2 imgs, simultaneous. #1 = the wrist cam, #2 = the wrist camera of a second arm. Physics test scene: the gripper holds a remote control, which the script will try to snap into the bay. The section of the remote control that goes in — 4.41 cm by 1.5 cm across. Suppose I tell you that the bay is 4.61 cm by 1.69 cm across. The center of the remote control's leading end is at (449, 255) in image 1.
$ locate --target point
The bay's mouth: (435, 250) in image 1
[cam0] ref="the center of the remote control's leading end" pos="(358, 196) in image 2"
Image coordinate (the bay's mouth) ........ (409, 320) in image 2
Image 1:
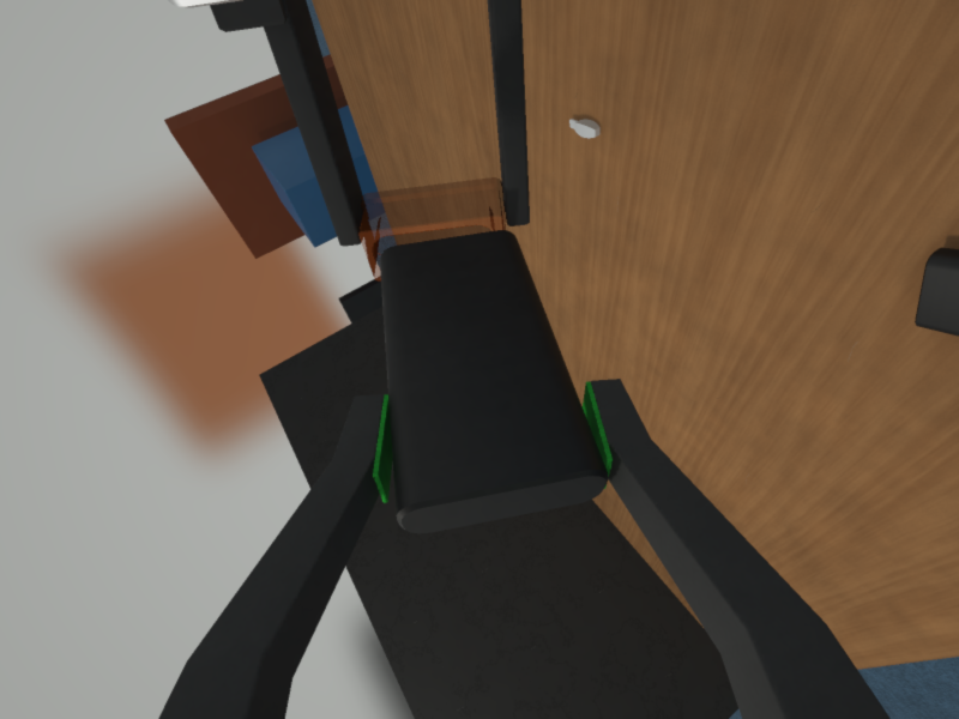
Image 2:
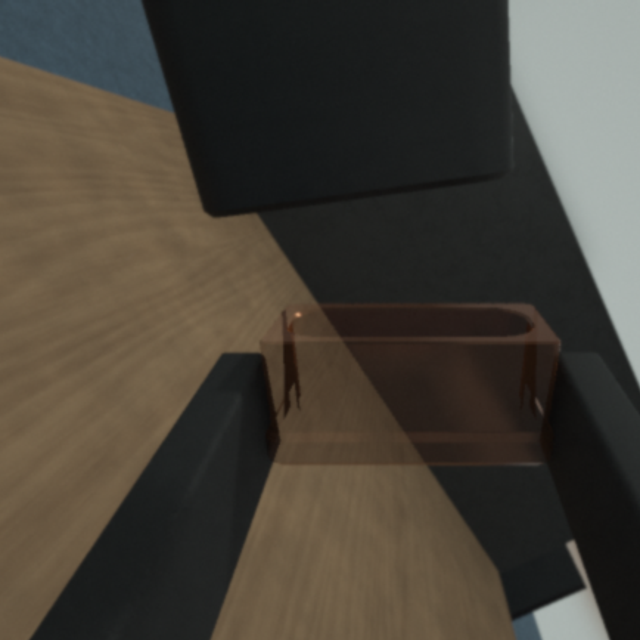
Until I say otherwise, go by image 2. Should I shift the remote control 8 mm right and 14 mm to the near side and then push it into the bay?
Not yet. That move goes the wrong way. Swing the remote control's back end 7 degrees right, pivoting on its leading end. Turn it 3 degrees counterclockwise, as seen from its back end. Shift the remote control 8 mm right and 14 mm to the far side. Then slide it straight in.
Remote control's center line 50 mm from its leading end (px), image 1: (476, 376)
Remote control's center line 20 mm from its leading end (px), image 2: (330, 26)
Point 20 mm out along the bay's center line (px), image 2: (409, 209)
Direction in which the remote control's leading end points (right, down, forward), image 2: [0.13, 0.89, 0.44]
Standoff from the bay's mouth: 23 mm
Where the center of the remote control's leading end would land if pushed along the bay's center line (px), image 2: (364, 348)
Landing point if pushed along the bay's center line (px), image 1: (449, 214)
